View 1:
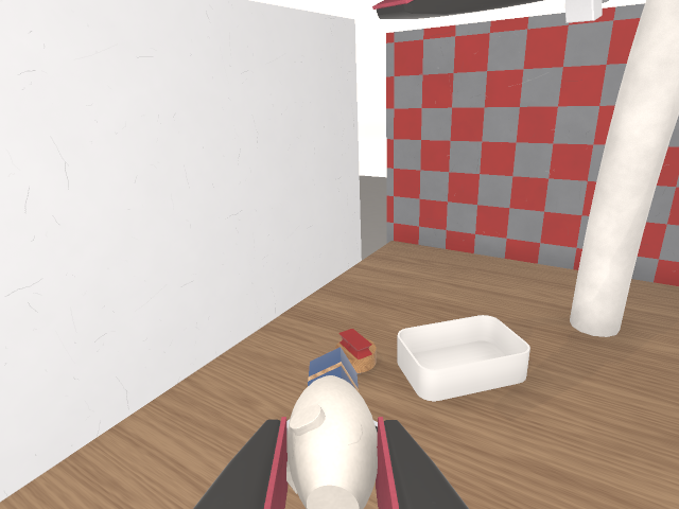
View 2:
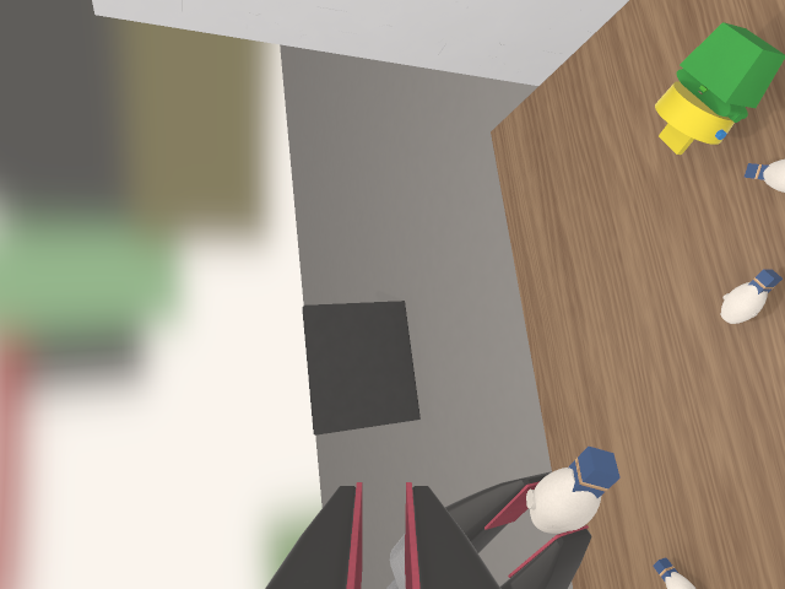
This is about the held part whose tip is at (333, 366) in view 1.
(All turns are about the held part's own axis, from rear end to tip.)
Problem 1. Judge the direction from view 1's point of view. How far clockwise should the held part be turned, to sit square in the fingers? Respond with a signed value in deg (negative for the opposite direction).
29
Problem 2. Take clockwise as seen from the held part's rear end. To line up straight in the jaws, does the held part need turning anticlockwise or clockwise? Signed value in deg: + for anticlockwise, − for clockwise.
-29
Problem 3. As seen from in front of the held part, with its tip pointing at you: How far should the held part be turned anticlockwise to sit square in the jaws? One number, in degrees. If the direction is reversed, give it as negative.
29
